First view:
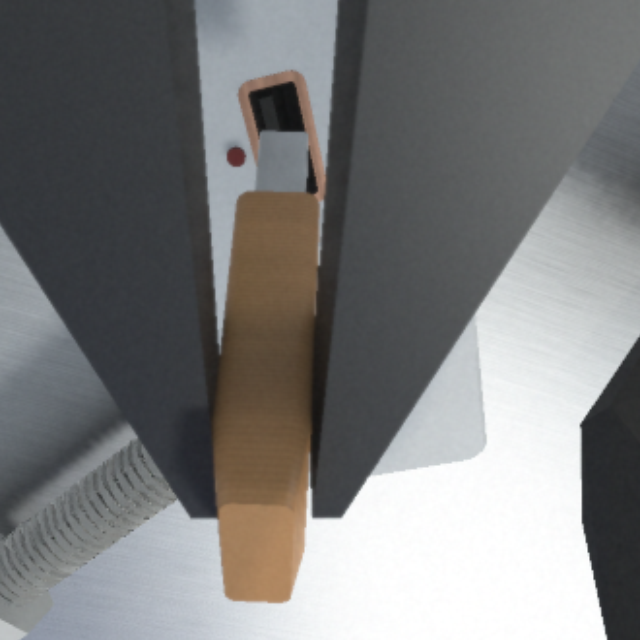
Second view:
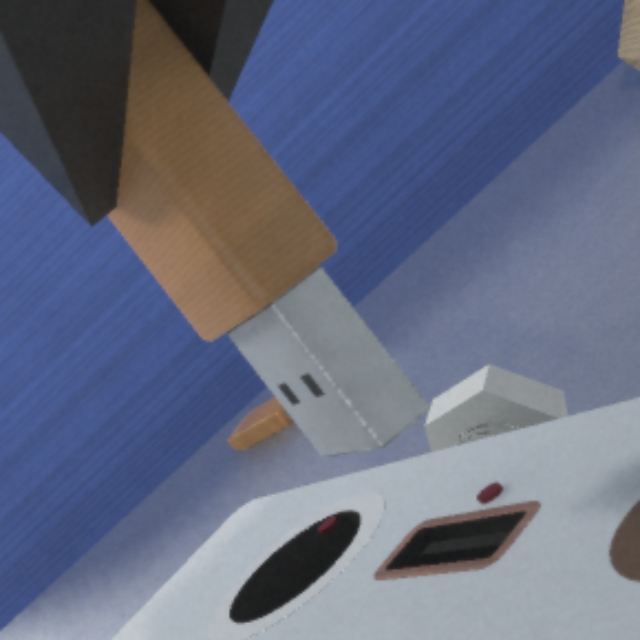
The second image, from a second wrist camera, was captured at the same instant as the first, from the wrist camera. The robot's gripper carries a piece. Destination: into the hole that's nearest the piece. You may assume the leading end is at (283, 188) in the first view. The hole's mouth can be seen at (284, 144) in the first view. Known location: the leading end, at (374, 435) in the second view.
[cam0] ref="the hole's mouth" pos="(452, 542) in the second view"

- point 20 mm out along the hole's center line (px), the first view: (286, 260)
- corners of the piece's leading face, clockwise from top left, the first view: (260, 129), (308, 130), (304, 241), (260, 239)
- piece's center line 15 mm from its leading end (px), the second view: (243, 266)
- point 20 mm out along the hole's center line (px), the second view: (274, 326)
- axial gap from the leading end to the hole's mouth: 10 mm
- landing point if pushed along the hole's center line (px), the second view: (461, 541)
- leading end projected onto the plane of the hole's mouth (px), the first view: (282, 135)

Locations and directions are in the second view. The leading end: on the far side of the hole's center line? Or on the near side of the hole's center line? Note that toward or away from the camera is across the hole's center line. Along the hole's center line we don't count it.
near side

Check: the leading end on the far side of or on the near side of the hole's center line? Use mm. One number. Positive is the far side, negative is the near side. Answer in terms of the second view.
-1

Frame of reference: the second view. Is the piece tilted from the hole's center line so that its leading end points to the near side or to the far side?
near side

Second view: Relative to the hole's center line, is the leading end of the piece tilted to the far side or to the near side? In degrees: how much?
4.5 degrees to the near side

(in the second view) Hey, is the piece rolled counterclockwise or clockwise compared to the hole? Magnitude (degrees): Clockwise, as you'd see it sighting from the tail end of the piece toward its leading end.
13.8 degrees clockwise

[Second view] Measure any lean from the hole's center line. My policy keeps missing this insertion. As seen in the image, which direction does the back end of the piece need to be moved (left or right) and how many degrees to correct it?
Left, 1.6 degrees
